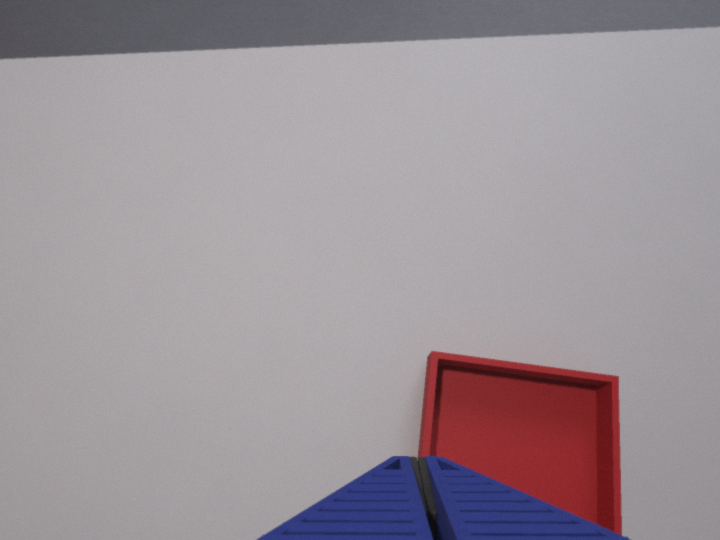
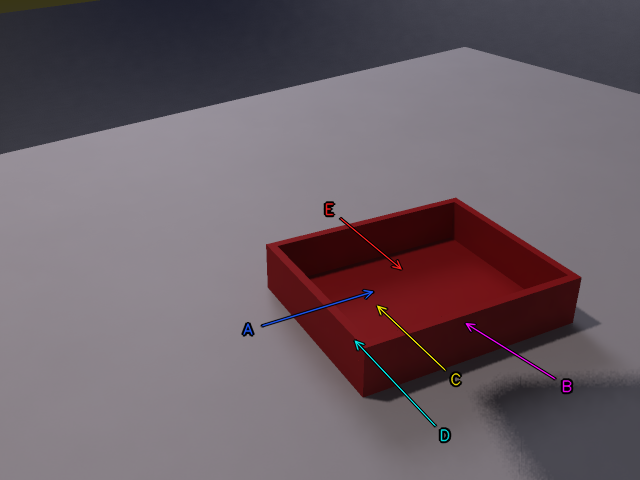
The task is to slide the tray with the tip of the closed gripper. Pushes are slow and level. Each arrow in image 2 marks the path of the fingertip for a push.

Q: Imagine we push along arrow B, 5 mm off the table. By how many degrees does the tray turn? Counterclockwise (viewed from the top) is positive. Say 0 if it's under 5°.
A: 0
